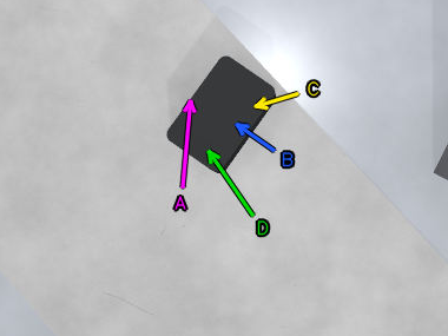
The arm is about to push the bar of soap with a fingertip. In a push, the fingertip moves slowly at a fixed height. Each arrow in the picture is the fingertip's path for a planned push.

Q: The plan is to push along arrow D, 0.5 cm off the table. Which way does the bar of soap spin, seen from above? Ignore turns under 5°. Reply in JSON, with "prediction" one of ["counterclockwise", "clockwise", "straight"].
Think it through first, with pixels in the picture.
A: The push goes from (252, 214) to (209, 152).
In the picture, it goes mostly up.
The center of mass is at (222, 115).
The push's line passes left of the center of mass.
Pushing up, left of the center of mass, turns it clockwise.
Answer: {"prediction": "clockwise"}
